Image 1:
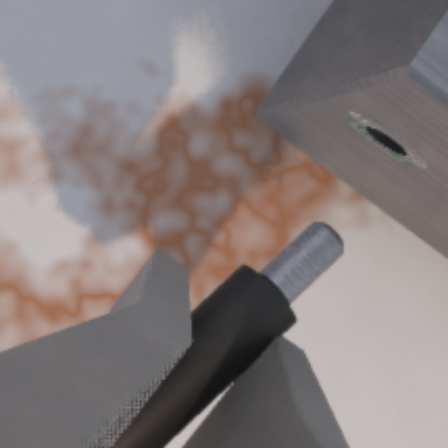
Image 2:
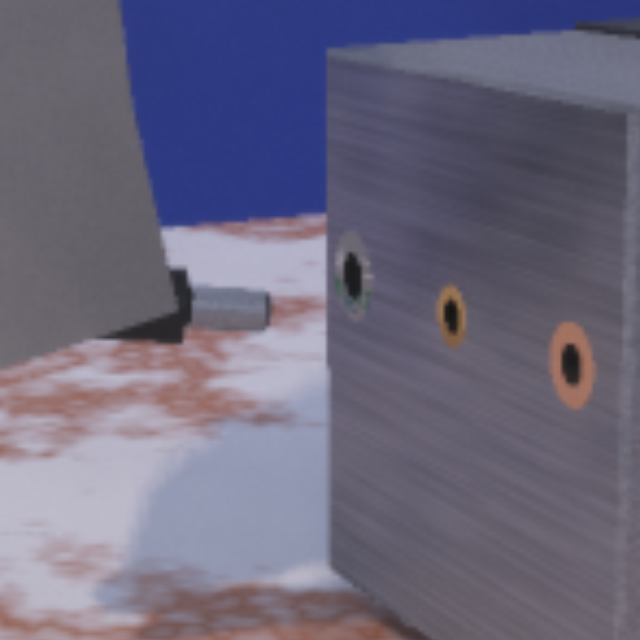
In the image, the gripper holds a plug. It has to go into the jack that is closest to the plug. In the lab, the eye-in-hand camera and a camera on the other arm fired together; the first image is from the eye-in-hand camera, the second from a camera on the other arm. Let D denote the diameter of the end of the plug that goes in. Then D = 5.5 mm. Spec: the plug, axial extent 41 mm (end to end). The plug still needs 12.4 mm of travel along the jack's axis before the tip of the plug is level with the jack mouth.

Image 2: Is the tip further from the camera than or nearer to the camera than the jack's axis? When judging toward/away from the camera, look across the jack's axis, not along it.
nearer
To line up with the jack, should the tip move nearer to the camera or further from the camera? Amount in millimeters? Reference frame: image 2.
further, 1 mm
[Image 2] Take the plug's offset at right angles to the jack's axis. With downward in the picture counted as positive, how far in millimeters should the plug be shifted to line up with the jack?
-3 mm
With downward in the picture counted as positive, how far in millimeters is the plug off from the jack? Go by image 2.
+3 mm
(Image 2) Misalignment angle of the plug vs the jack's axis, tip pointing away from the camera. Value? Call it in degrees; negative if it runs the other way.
-12
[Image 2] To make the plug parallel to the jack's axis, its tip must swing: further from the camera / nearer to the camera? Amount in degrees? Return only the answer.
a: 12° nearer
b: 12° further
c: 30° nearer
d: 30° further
b
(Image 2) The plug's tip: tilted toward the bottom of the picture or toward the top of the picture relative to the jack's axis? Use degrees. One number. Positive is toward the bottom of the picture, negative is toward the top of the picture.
9
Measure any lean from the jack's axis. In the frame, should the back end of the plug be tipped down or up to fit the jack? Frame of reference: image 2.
down
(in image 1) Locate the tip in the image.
(332,233)
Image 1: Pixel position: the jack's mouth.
(386,140)
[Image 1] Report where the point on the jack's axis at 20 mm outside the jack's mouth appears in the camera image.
(290,277)
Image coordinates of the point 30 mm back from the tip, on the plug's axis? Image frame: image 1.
(155,400)
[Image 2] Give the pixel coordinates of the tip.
(269,311)
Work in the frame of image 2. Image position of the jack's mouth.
(353,276)
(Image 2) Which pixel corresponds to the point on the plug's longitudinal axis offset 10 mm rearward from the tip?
(190,306)
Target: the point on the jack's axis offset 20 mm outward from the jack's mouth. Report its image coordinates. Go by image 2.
(206,290)
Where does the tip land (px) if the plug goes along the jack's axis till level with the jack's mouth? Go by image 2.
(359,302)
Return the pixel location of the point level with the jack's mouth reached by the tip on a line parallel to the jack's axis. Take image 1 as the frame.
(390,151)
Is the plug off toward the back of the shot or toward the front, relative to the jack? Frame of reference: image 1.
Toward the back
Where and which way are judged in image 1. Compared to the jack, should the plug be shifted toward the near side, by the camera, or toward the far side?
Toward the near side, 3 mm.
